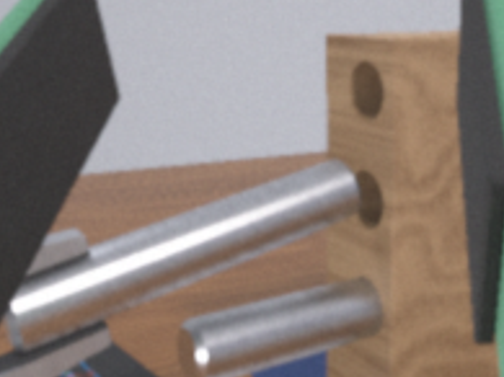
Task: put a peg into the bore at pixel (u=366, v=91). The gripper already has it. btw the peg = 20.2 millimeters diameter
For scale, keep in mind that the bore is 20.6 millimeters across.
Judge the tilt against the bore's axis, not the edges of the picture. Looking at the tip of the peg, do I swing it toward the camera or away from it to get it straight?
Away
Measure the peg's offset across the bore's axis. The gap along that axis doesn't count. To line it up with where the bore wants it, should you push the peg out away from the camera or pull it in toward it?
Pull in
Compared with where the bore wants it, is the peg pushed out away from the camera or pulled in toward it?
Pushed out
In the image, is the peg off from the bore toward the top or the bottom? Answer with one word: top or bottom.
bottom
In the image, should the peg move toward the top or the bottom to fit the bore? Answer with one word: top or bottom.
top
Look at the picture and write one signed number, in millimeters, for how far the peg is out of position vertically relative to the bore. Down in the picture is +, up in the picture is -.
+31.1 mm
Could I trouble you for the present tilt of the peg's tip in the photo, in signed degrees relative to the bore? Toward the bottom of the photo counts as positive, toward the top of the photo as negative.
-11°
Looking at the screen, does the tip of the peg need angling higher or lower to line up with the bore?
Lower
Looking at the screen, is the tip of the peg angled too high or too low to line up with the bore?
Too high
